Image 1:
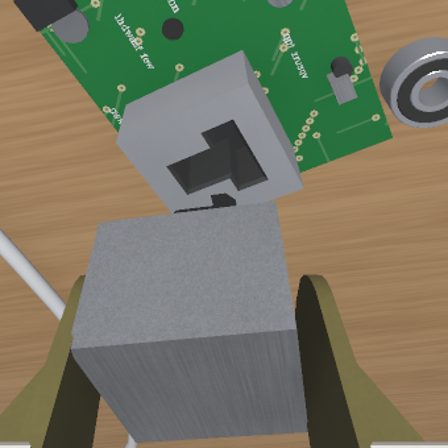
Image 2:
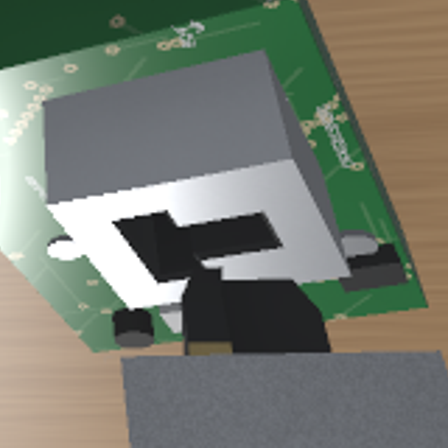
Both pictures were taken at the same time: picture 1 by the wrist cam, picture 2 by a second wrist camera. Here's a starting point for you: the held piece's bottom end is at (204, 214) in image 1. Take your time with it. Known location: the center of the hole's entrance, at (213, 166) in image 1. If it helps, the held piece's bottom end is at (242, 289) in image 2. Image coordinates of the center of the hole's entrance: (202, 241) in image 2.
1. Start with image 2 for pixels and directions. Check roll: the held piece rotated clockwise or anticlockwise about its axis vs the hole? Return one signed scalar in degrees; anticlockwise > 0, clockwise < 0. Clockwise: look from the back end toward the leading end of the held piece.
-17

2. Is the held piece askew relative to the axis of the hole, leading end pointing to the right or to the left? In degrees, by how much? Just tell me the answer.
left, 1°

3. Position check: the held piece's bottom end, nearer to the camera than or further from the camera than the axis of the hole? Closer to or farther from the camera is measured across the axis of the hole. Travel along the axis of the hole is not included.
nearer

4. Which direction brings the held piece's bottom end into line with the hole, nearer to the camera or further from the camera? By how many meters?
further, 0.005 m
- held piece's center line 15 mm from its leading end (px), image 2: (272, 432)
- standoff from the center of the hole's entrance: 0.009 m
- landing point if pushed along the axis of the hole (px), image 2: (228, 219)
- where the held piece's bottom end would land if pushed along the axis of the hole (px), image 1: (204, 187)

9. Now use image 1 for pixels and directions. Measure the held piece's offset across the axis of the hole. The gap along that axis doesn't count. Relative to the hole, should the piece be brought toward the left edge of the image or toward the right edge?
It should be brought toward the right edge.

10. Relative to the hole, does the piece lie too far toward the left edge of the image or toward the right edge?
It lies too far toward the left edge.
